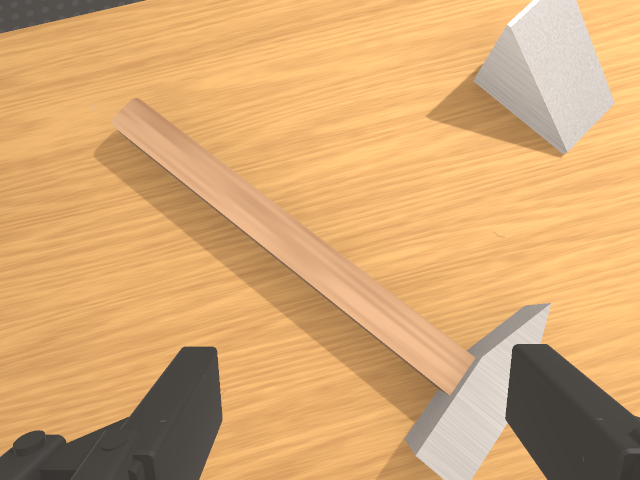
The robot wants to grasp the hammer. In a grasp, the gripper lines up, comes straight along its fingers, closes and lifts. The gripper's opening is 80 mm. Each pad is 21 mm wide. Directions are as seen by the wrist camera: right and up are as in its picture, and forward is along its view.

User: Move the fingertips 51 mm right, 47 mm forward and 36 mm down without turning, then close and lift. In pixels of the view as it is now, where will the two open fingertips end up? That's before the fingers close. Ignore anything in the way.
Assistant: [377, 427] and [575, 426]

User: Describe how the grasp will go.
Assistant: It's held firmly, and lifts cleanly.

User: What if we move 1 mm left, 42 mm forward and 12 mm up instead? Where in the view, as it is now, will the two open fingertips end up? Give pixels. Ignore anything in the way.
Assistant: [246, 313] and [451, 312]
